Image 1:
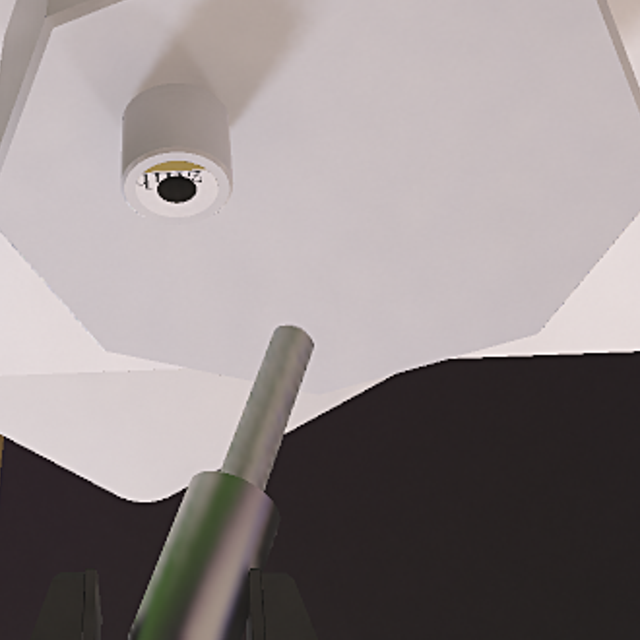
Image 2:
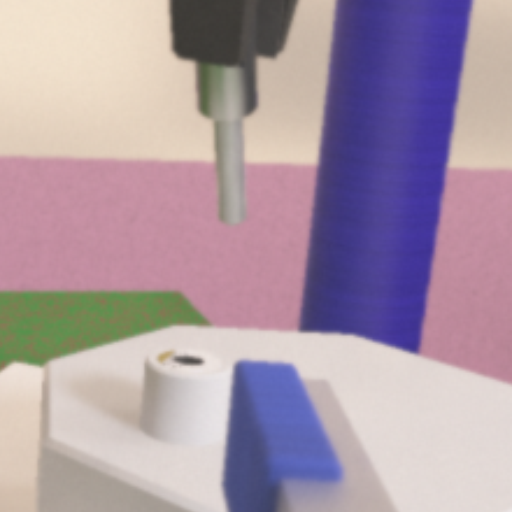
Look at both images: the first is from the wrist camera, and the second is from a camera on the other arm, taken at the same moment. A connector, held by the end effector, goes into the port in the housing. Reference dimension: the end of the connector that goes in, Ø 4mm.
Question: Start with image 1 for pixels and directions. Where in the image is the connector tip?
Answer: (295, 335)
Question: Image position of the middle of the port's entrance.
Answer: (176, 189)
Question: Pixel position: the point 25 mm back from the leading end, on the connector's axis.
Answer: (205, 579)
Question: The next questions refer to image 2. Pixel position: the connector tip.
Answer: (232, 219)
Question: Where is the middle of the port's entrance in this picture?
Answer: (189, 360)
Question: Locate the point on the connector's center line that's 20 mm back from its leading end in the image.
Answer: (226, 92)
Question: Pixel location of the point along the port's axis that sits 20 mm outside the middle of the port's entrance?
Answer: (202, 219)
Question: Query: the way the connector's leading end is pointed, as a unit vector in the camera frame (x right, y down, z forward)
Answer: [0.08, 0.79, 0.61]
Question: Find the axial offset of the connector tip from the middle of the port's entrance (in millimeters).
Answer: 17.9 mm
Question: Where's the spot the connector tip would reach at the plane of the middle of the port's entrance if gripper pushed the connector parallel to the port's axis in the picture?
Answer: (220, 340)
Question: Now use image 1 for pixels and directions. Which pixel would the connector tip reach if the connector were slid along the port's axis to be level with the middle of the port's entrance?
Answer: (279, 192)
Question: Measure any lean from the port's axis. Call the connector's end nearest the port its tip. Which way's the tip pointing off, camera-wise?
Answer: Away from the camera.
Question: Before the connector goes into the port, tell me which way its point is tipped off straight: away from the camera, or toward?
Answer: Away
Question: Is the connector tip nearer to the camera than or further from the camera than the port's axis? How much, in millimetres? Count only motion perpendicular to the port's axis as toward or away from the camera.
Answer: further, 1.4 mm
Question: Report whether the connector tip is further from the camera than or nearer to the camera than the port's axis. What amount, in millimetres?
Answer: further, 1.4 mm
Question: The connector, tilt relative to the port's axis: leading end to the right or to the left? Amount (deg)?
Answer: right, 21.7°
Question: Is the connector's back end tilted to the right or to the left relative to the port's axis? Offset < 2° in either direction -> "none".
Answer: left
